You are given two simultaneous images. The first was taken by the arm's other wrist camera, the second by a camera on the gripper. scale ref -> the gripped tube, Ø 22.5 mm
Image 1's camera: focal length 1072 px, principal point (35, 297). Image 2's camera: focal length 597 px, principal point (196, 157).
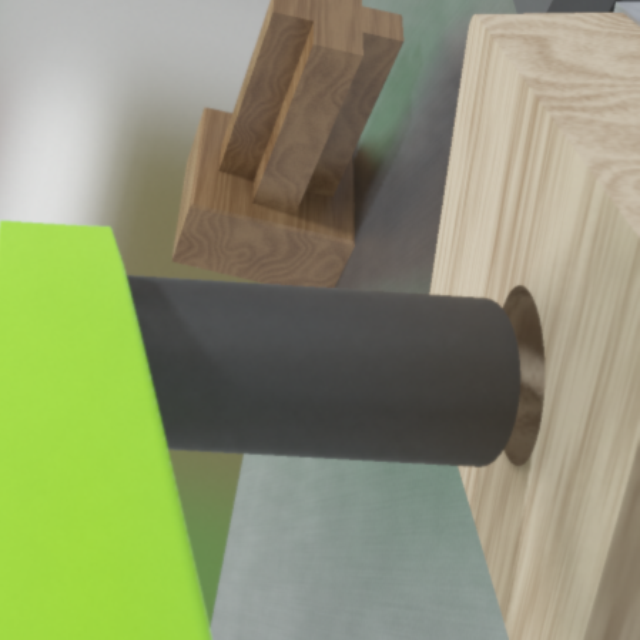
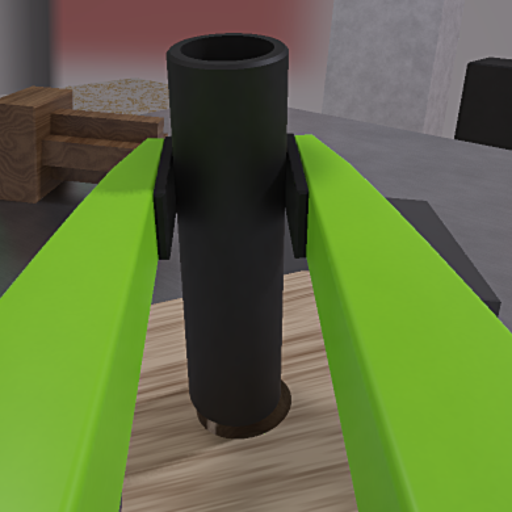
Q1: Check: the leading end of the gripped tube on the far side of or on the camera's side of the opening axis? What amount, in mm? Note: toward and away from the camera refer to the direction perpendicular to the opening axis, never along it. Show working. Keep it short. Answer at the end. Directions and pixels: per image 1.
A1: Image 1: leading end at (479, 381), opening at (517, 375)
Image 2: leading end at (234, 388), opening at (243, 402)
Let g be the gap along the axis, d the offset away from image 1's camera, and s the offset downward in image 1
s ≈ 1.1 mm
In image 1 it looks 4.6 mm out along the axis: 0.97 g + 0.26 d = 4.6
In image 2 it looks -1.5 mm across the axis (right is positive): -0.59 d - 0.81 s = -1.5
Solving: g = 4.5 mm, d = 1.0 mm
Answer: far side, 1.0 mm
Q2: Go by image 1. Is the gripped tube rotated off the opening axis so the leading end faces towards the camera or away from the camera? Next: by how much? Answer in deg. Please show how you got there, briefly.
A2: If it were straight, the gripped tube would be seen about 77° from end-on
It's seen about 65° from end-on
Its rear end leans 77 - 65 = 12° towards the camera, so its leading end points away from the camera
Answer: away, 12 degrees
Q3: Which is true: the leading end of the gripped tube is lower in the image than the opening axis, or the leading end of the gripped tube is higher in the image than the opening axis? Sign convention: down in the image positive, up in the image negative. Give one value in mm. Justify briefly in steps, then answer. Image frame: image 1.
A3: Leading end at (479, 381), opening at (517, 375)
Gap along the axis ≈ 4.5 mm
Pushed straight in, it lands at (514, 383)
Its miss has a component of 8.1 px down in the image
Scale that way ≈ 7.59 px/mm
Offset = 8.1 / 7.59 = 1.1 mm
Answer: 1.1
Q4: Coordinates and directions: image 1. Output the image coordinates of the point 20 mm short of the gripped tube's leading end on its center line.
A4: (330, 373)
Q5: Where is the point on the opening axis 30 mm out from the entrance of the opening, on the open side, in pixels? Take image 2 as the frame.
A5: (222, 297)
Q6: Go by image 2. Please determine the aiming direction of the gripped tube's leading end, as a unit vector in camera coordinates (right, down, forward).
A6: [0.04, 0.90, 0.44]
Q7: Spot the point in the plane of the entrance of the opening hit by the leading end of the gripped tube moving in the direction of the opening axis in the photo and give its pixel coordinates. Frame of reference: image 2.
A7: (237, 402)
